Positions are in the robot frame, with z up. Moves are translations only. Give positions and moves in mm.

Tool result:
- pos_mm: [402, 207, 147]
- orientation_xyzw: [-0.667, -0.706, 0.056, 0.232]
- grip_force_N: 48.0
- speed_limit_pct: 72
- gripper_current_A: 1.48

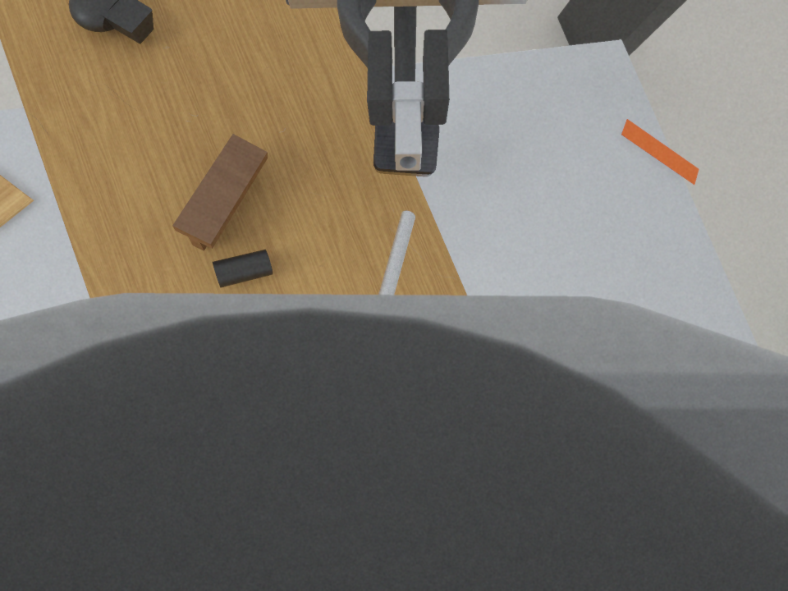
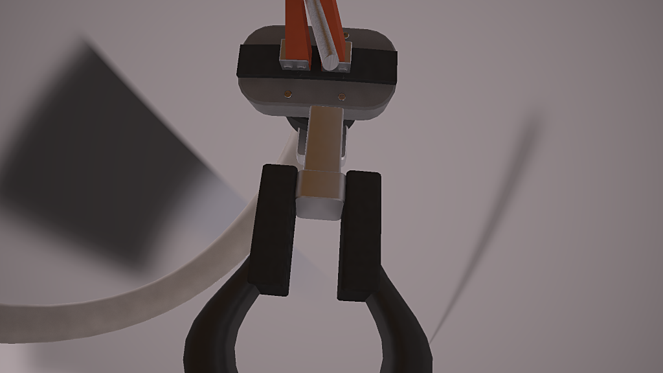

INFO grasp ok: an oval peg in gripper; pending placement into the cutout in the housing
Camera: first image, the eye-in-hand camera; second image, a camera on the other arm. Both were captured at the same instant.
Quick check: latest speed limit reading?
72%
